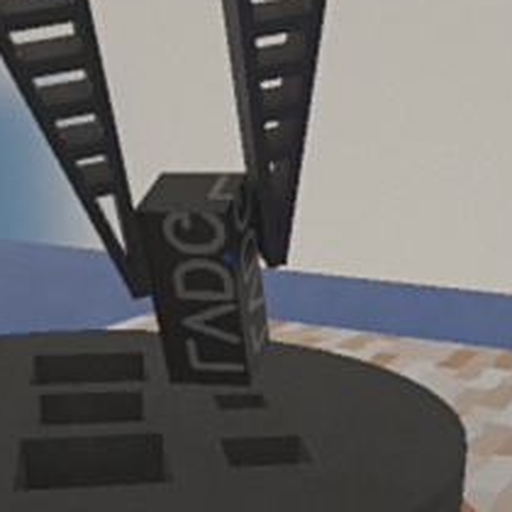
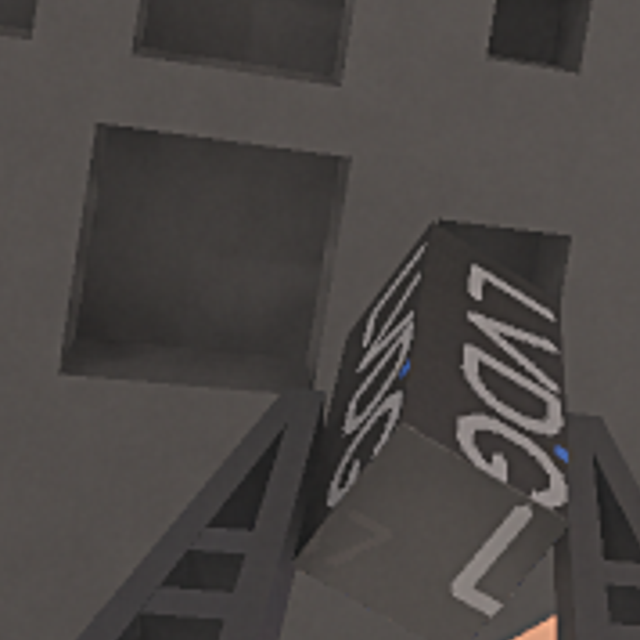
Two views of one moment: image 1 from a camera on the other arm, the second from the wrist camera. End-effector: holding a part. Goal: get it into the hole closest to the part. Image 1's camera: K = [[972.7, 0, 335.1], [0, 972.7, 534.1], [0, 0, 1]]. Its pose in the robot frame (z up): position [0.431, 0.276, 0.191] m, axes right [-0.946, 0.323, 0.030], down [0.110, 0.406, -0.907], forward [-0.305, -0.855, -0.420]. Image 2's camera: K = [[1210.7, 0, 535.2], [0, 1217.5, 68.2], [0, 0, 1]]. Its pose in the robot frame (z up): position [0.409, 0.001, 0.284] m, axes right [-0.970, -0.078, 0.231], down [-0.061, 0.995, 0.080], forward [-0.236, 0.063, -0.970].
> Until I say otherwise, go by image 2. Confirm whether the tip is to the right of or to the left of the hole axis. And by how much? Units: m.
Left, 0.0102 m
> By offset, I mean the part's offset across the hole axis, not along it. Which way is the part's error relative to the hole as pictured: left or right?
Left
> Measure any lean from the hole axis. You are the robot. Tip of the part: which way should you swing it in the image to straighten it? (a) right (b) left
b
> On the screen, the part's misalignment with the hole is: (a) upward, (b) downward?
(a) upward
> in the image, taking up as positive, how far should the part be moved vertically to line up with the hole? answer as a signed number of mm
-3.9 mm
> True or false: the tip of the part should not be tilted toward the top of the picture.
True
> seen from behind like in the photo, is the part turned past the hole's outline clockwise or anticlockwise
clockwise
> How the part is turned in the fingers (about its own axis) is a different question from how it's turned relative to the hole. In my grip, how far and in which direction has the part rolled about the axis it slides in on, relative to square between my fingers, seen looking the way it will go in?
29° clockwise
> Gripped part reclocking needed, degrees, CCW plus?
+29°
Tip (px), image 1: (221, 361)
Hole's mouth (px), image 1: (265, 450)
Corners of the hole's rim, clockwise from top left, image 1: (219, 439), (298, 435), (315, 462), (230, 467)
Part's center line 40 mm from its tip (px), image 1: (194, 206)
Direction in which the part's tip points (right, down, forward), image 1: [0.07, 0.73, 0.68]
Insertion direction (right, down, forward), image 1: [-0.03, 0.91, 0.42]
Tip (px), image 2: (453, 317)
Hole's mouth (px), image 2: (494, 295)
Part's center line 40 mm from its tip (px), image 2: (432, 521)
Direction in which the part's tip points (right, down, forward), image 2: [-0.01, -0.32, 0.95]
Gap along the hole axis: 0.0230 m
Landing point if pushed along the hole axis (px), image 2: (428, 275)
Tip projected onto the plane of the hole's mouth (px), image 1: (223, 450)
